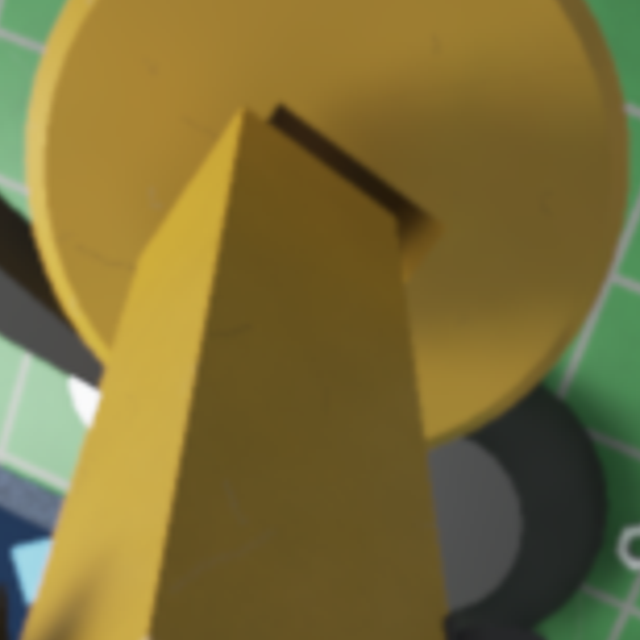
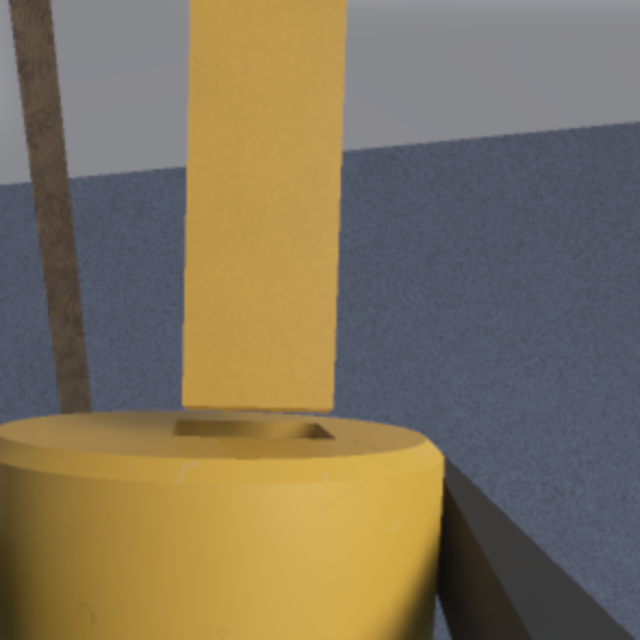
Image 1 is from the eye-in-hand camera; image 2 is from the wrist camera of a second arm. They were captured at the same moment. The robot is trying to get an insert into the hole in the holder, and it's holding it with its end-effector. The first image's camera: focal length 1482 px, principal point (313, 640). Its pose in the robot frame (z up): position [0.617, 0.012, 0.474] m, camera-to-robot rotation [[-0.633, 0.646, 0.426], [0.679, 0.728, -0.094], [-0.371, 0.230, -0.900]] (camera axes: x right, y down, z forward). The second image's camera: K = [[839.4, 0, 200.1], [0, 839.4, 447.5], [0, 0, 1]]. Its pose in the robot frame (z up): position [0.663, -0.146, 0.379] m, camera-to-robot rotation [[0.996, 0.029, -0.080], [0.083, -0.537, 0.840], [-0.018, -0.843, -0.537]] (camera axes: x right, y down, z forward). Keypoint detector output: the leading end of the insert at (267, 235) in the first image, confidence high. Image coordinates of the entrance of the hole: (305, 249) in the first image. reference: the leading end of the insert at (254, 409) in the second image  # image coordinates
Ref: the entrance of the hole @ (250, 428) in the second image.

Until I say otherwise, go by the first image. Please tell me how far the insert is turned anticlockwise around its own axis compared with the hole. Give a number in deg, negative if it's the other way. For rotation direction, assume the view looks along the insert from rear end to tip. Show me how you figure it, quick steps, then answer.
Across its tip, its midline runs from (195, 184) to (336, 284)
Matched to the hole, that would run from (194, 185) to (336, 283)
So it's rolled about 1° clockwise
Final answer: -1

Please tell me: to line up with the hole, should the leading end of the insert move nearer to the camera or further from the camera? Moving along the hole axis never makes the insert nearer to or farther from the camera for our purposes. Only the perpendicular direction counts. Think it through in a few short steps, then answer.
The first image: tip at (267, 235), hole at (305, 249)
The second image: tip at (254, 409), hole at (250, 428)
Let g be the gap along the axis, d the offset away from the first image's camera, and s the offset to the right in the first image
s ≈ -4.5 mm
In the first image it looks -0.7 mm out along the axis: 0.29 g + 0.96 d + 0.04 s = -0.7
In the second image it looks 2.9 mm out along the axis: 0.99 g + 0.05 d + 0.1 s = 2.9
Solving: g = 3.5 mm, d = -1.6 mm
Final answer: Further

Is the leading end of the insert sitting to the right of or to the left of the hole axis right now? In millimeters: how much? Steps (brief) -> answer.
Tip at (267, 235), hole at (305, 249)
Gap along the axis ≈ 3.4 mm
Pushed straight in, it lands at (269, 227)
Its miss has a component of 39.7 px to the left
Scale that way ≈ 8.84 px/mm
Offset = 39.7 / 8.84 = 4.5 mm
Final answer: 4.5 mm left

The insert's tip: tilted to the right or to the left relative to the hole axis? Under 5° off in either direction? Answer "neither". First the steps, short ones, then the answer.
Tip at (267, 235)
50 mm back along its center line: (248, 427)
If it were straight, that would be at (221, 407)
The difference has a component of 30.2 px to the right
At about 12.16 px/mm, that's 30.2 / 12.16 = 2.5 mm
Its rear end leans asin(2.5 / 50) = 3° that way, so its tip points to the left
Final answer: neither

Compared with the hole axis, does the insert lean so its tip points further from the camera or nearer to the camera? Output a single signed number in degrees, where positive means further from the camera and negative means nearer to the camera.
-1

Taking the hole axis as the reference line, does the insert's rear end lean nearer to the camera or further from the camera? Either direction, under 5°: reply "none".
none
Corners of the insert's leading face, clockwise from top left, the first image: (245, 111), (387, 216), (287, 349), (148, 253)
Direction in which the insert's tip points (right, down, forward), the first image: [0.00, -0.55, 0.84]
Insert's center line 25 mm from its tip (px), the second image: (258, 235)
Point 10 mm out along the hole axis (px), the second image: (252, 362)
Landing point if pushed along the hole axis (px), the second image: (253, 432)
